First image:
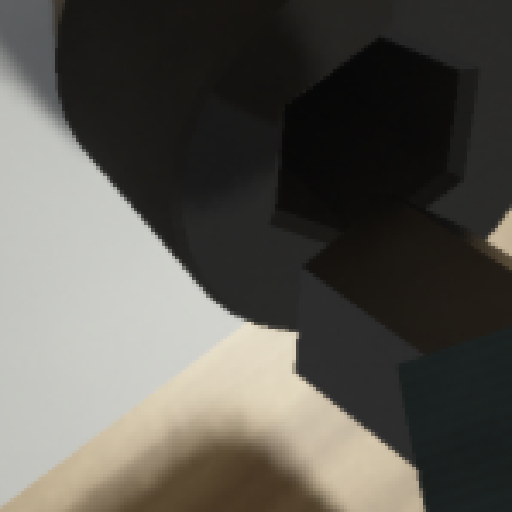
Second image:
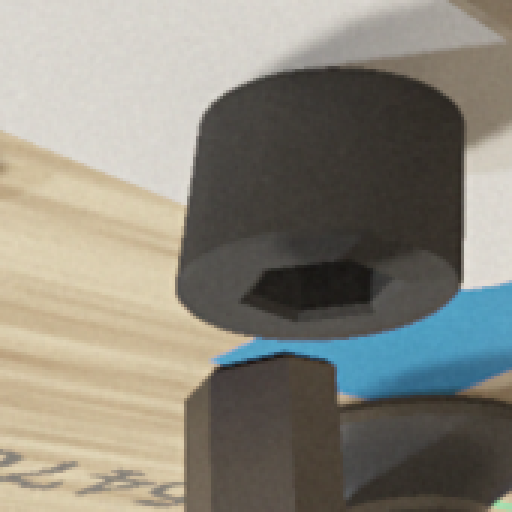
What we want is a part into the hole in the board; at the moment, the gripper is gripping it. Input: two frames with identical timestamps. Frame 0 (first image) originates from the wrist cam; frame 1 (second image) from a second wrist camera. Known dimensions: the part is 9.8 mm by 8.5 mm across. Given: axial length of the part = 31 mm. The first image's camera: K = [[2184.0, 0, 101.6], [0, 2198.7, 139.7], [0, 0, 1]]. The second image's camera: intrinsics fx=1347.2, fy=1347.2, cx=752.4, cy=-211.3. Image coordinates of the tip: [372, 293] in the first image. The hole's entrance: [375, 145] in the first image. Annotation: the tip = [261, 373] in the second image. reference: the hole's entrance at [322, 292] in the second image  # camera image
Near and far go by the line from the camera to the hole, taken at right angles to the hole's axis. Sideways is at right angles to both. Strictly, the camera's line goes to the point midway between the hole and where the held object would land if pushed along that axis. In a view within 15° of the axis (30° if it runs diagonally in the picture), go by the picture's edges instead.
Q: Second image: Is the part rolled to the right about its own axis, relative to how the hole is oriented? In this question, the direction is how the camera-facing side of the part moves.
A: yes
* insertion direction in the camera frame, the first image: [-0.42, -0.48, 0.77]
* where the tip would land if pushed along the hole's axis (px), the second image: [271, 276]
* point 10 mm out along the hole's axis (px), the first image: [499, 261]
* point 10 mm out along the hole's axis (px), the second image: [311, 437]

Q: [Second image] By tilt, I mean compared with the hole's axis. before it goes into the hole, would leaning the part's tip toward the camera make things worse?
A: yes

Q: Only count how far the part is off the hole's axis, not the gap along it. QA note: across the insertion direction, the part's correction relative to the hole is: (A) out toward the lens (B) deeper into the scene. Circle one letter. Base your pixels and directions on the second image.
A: B

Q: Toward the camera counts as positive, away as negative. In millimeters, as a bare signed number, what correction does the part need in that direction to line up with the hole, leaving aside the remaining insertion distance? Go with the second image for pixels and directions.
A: -3.0
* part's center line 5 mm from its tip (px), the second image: [263, 452]

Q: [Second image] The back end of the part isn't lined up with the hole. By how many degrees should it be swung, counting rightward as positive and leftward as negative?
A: -8°

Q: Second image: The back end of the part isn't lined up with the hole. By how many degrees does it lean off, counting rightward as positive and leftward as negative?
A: +8°
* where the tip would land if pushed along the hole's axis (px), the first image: [296, 214]
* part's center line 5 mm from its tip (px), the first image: [444, 344]
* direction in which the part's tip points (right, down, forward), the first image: [-0.49, -0.36, 0.80]

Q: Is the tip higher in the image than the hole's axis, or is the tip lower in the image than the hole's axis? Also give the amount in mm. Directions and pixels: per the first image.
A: lower, 4.7 mm

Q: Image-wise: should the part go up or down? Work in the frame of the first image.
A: Up
